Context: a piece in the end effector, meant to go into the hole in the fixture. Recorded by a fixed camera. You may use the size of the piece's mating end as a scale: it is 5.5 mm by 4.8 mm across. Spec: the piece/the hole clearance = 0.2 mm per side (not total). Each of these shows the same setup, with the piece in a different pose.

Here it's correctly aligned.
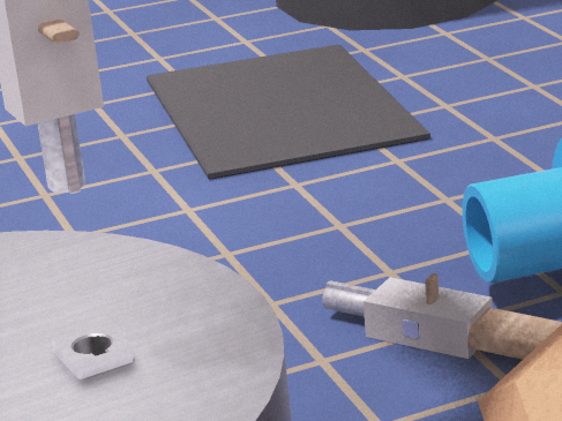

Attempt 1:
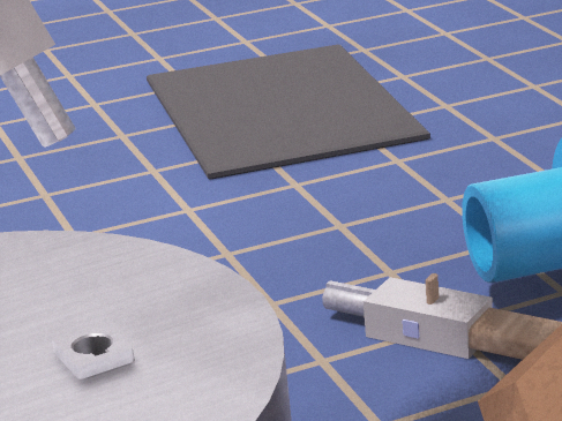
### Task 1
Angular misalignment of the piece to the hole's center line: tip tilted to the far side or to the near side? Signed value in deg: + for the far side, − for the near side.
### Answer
-13
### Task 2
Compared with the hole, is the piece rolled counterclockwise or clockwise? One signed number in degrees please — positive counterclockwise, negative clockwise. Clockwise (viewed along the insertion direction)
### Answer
-6
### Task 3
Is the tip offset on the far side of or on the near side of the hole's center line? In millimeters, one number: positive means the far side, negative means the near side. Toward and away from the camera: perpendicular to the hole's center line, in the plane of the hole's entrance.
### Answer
0.0
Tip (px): [59, 137]
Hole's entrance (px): [92, 343]
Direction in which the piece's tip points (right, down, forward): [0.45, 0.85, 0.29]

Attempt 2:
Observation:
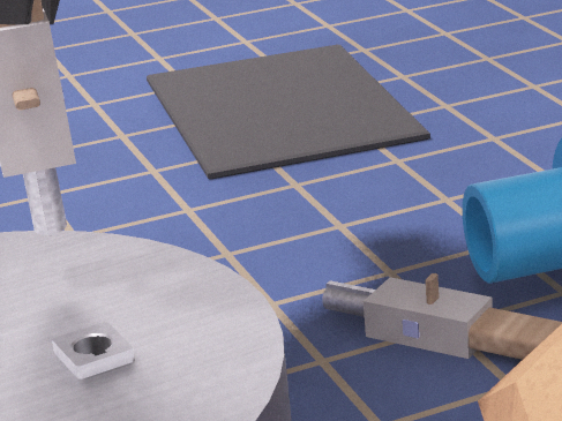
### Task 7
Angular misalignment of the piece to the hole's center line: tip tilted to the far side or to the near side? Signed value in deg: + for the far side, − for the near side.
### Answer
-1
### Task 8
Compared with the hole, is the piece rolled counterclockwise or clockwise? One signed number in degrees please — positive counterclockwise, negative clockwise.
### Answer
-14
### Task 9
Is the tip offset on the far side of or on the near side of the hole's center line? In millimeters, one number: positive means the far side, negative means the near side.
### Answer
26.5
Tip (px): [50, 228]
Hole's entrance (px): [92, 343]
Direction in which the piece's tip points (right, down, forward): [0.07, 0.90, 0.42]
